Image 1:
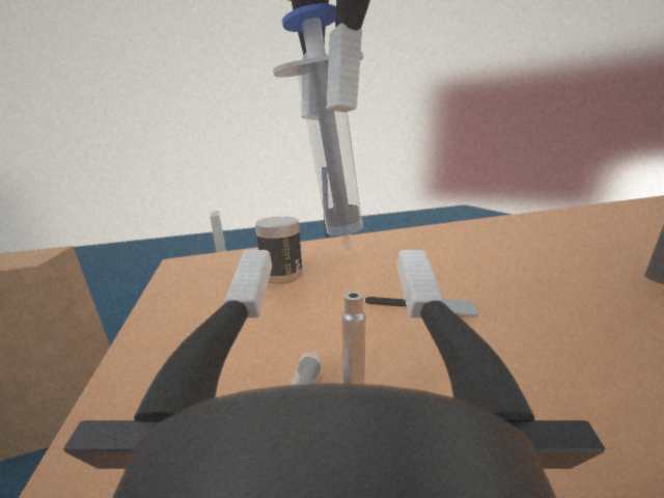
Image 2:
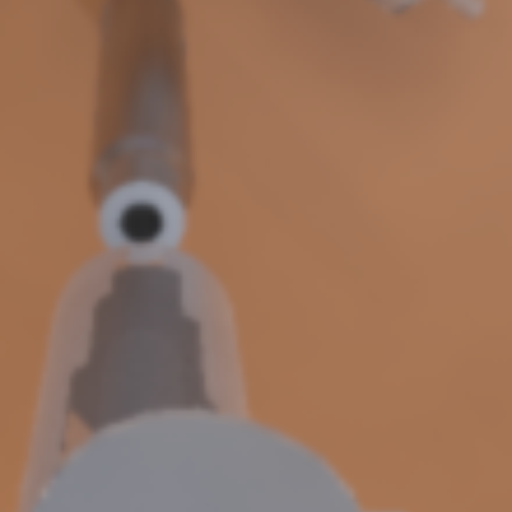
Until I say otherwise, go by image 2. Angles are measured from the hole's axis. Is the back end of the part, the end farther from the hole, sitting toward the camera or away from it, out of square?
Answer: Toward the camera
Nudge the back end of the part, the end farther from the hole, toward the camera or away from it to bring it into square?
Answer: Away from it
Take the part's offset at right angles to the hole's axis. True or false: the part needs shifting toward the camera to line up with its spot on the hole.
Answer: False
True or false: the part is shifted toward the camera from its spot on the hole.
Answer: True
